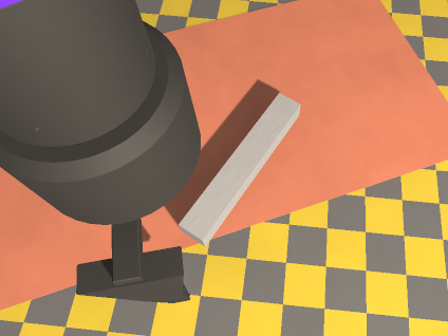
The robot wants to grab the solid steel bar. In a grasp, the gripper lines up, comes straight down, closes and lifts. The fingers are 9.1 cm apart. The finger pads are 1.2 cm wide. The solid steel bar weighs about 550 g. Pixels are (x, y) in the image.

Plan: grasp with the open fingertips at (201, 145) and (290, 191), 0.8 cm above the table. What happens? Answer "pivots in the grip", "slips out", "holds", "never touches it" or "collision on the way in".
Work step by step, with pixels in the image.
Way in: clear.
The fingers overlap it by 1.2 cm from their tips.
Width at the pads: 2.3 cm
Once gripped, the pads press on it head-on.
Weight: about 550 g
Center of mass: (244, 164), 0.2 cm horizontally from the middle of where it's gripped
The pads can hold that.
Answer: holds
